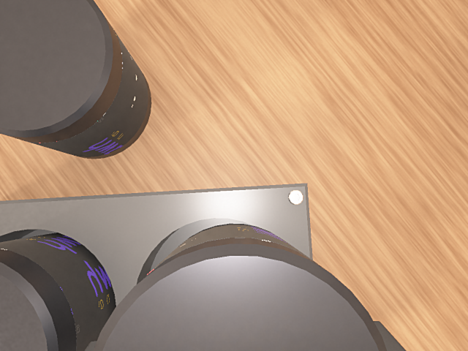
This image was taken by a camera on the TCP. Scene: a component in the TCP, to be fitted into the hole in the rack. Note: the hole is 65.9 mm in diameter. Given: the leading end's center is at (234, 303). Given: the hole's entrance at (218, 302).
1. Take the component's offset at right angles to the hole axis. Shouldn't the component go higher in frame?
No

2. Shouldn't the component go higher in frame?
No
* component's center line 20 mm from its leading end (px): (235, 320)
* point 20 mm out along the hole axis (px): (217, 318)
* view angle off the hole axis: 14.8 degrees
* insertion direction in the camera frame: [-0.02, 0.07, 1.00]

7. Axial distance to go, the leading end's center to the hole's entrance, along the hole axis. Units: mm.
Can't tell exactly when looking along the axis: about 1 to 17 mm. A look from the side would help.
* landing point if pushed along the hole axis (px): (234, 298)
